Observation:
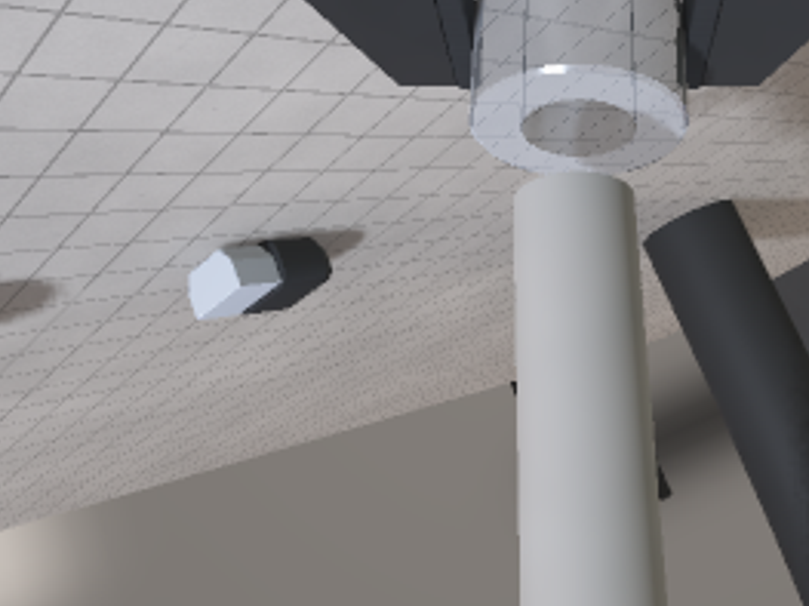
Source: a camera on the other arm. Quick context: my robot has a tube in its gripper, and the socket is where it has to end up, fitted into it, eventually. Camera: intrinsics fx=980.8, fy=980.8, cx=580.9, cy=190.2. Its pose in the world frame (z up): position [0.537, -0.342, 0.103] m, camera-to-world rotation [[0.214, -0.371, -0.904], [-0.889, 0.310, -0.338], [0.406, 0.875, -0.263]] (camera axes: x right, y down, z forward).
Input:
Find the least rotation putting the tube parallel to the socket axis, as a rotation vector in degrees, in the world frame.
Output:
[-3, -1, 1]

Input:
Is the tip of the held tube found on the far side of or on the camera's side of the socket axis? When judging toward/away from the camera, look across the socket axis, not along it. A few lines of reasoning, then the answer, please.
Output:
Leading end at (573, 200), socket at (578, 129)
Gap along the axis ≈ 9.0 mm
Pushed straight in, it lands at (574, 107)
Its miss has a component of 22.1 px towards the camera
Scale that way ≈ 5.76 px/mm
Offset = 22.1 / 5.76 = 3.8 mm
Answer: camera's side

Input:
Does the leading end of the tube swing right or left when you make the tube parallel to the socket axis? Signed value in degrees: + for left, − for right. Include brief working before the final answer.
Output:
Leading end at (573, 200)
20 mm back along its center line: (585, 442)
If it were straight, that would be at (573, 443)
The difference has a component of 12.9 px right
At about 13.53 px/mm, that's 12.9 / 13.53 = 1.0 mm
Its rear end leans asin(1.0 / 20) = 3° that way, so its leading end points left
Answer: -3

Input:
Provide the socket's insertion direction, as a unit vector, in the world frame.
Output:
[-0.07, -0.43, -0.90]

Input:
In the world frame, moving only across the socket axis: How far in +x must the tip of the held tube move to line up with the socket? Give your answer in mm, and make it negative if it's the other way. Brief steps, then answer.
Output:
Move right ≈ 0.4 mm, along [0.21, -0.89, 0.41]
Move away from the camera ≈ 3.8 mm, along [-0.98, -0.16, 0.15]
x: 0.4 × 0.21 + 3.8 × -0.98 = -3.6 mm
Answer: -3.6

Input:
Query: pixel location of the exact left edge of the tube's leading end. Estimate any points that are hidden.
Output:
(513, 202)

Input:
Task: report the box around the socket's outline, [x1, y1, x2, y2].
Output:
[521, 99, 636, 156]

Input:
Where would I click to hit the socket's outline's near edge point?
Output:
(579, 99)

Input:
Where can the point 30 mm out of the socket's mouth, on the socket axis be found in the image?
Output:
(578, 467)

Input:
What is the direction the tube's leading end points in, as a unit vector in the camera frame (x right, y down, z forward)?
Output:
[-0.05, -0.89, 0.45]

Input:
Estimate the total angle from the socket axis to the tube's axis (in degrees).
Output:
3
